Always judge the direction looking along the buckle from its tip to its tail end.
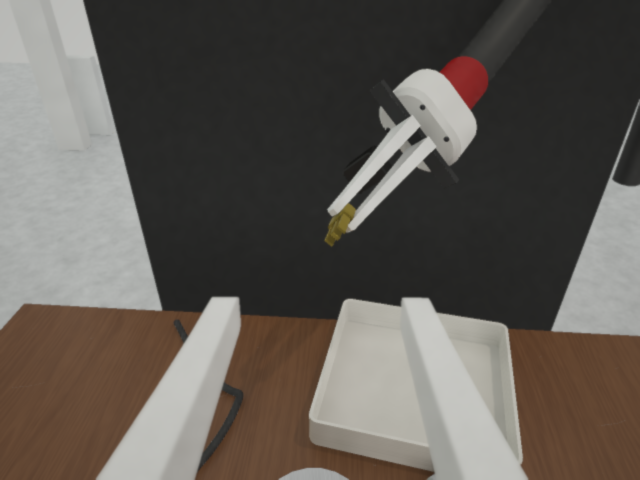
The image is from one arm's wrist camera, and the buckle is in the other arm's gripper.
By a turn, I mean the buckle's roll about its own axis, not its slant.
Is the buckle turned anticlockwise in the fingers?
Yes
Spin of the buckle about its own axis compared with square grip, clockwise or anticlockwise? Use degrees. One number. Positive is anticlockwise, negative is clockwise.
10
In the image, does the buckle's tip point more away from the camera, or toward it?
Toward
